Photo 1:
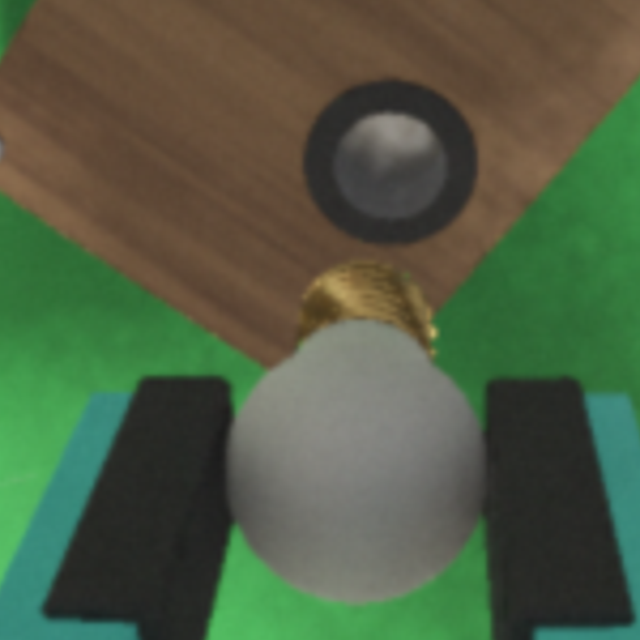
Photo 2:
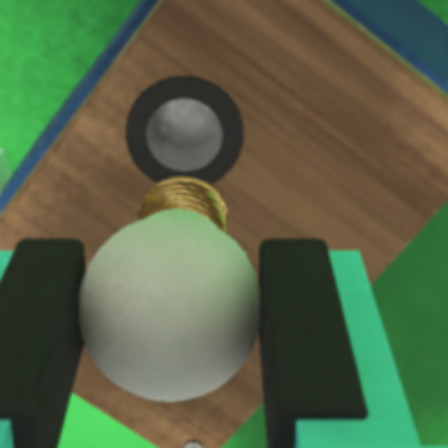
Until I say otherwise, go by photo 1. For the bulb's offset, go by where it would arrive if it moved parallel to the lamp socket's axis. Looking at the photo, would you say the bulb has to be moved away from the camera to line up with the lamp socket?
No
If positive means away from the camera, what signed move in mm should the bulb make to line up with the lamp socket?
-1 mm
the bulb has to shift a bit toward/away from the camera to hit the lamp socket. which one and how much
toward, 1 mm
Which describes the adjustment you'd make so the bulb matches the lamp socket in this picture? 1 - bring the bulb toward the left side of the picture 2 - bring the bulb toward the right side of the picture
2
